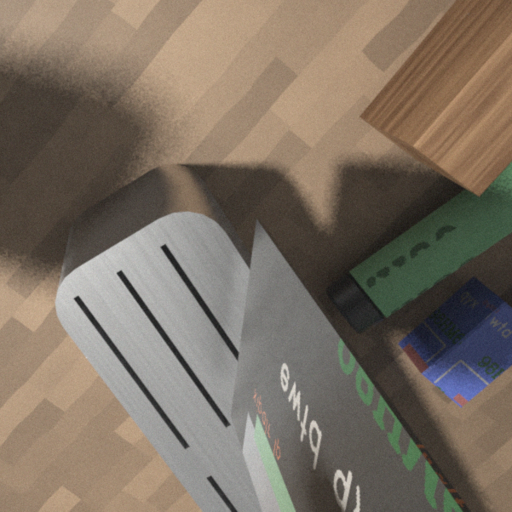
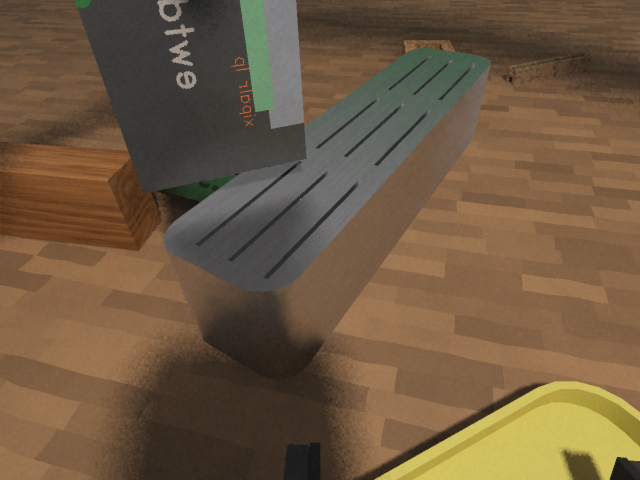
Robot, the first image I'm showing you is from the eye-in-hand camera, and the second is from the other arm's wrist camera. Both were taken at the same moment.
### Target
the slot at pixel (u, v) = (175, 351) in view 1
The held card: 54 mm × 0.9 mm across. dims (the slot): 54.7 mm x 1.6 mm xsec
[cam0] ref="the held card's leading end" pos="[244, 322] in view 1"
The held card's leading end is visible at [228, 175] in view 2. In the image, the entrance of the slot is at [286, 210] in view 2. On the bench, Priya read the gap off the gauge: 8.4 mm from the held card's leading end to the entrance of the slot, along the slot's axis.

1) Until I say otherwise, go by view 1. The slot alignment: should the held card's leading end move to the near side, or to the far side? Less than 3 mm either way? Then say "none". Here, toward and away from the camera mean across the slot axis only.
Far side

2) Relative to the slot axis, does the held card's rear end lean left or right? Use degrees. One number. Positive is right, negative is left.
3

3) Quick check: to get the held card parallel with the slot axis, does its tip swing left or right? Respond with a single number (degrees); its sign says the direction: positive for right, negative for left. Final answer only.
3

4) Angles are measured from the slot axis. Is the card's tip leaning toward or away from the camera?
It's leaning toward the camera.

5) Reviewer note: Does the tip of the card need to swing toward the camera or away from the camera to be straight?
The tip needs to swing 2° away from the camera.

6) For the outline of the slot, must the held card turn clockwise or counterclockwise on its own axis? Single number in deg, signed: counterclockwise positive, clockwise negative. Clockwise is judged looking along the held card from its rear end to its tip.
36

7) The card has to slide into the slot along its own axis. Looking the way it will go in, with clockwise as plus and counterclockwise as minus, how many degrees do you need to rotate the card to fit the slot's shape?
-36°
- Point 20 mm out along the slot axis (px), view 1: [182, 398]
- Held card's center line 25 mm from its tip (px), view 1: [273, 384]
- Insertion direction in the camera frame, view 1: [0.00, -0.29, 0.96]
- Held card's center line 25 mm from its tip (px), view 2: [213, 99]
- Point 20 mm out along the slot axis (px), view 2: [280, 156]
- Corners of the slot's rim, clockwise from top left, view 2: [229, 258], [326, 170], [330, 172], [233, 260]
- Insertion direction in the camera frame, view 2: [0.03, 0.75, 0.67]
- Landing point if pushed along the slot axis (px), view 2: [233, 196]
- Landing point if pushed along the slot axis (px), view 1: [238, 306]

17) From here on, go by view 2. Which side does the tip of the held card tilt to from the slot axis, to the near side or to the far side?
Near side

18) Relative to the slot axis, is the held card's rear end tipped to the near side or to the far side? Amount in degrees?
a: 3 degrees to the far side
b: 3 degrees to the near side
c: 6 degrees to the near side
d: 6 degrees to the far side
a
